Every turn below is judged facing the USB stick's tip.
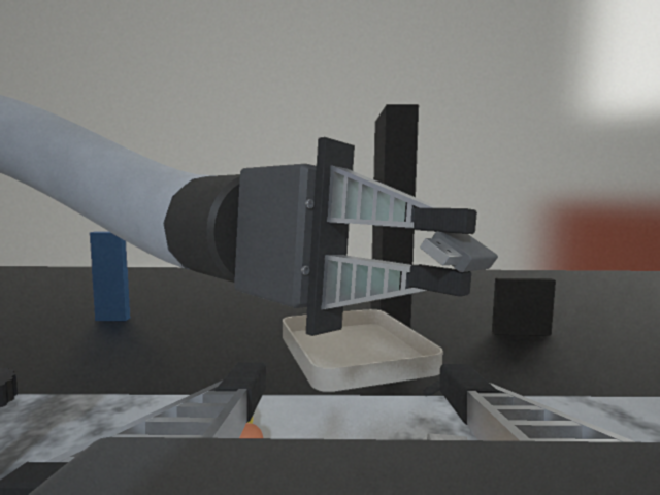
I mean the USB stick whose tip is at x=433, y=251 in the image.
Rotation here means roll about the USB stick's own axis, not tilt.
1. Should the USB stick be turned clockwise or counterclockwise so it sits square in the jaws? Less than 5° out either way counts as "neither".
Counterclockwise
